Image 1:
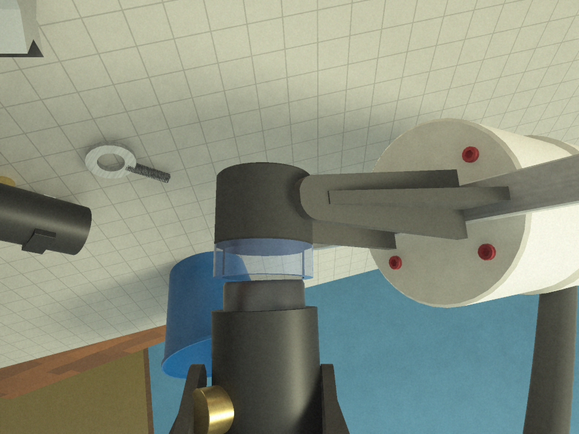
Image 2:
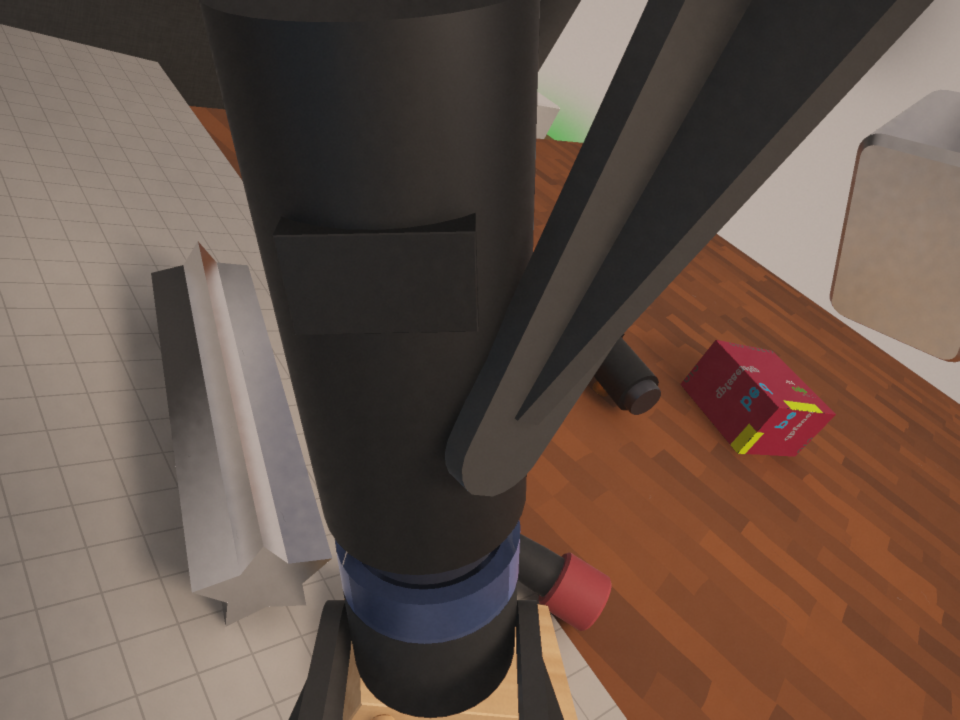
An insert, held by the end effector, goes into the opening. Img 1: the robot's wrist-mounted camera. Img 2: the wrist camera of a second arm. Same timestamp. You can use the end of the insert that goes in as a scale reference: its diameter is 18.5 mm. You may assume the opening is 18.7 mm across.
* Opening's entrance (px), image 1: (263, 277)
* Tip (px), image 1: (263, 280)
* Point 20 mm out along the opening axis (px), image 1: (262, 370)
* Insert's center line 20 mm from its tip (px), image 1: (266, 372)
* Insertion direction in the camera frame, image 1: [0.00, -0.98, 0.22]
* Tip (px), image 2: (428, 522)
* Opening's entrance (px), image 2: (428, 526)
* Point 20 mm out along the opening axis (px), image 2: (420, 398)
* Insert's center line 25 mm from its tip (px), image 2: (412, 363)
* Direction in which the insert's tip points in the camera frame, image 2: [0.02, 0.78, 0.62]
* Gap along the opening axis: 0.7 mm
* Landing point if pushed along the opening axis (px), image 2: (428, 526)
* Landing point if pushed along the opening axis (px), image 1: (263, 277)
